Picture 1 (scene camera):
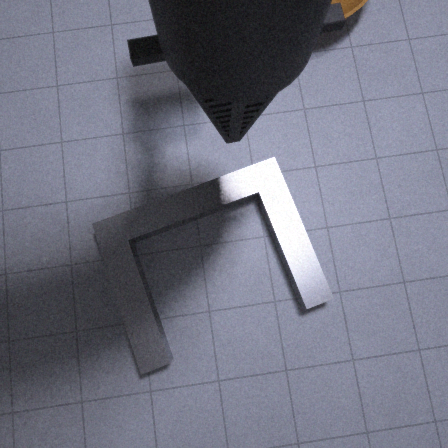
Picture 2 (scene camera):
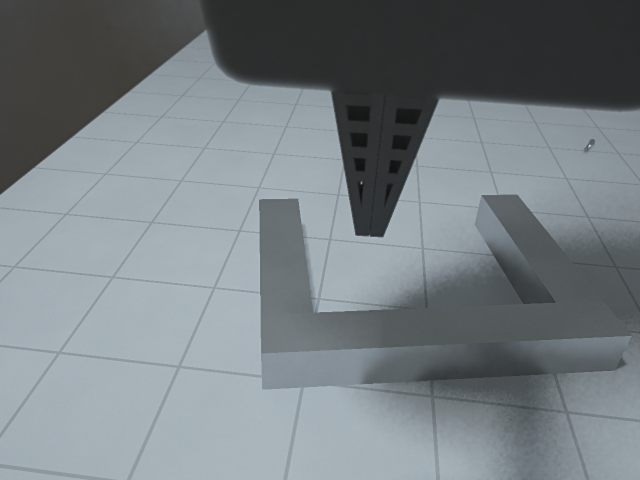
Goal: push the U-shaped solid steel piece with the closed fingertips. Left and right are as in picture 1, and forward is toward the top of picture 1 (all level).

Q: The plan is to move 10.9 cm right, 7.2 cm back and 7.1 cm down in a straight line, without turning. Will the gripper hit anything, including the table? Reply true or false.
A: false
